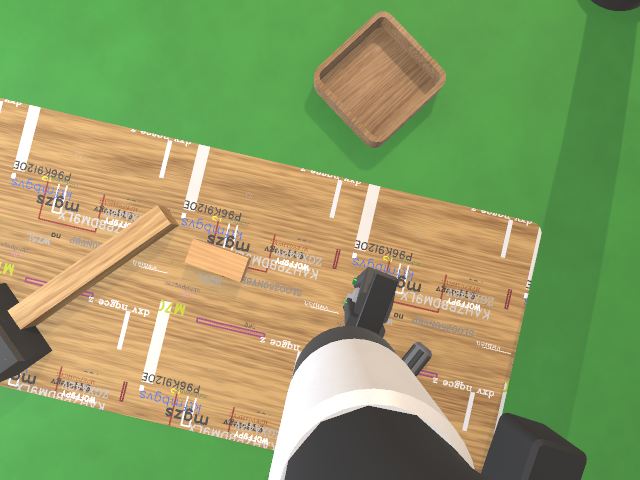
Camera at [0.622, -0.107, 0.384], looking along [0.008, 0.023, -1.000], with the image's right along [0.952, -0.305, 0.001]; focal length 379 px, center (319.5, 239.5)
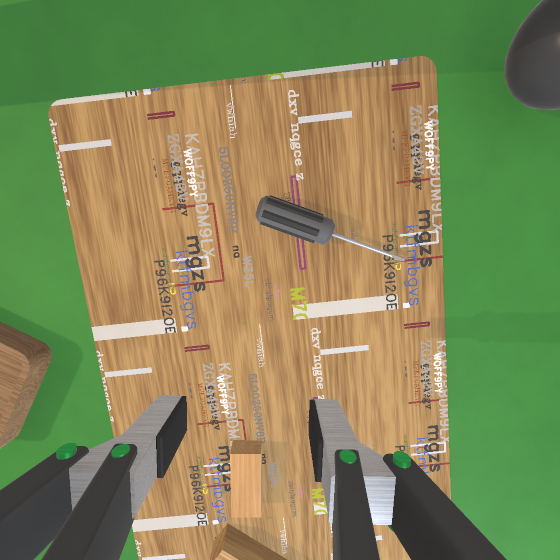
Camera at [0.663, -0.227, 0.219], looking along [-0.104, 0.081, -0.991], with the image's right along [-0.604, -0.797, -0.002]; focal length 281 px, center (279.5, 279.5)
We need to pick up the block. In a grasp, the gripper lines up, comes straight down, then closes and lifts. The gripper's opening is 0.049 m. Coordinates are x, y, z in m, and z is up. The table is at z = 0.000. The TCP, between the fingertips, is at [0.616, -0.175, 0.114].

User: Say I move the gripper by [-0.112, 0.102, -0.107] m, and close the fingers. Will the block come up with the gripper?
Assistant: Yes

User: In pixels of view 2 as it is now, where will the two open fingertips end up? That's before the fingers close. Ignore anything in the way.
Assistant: [220, 503] and [277, 504]

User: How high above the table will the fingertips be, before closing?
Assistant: 0.008 m
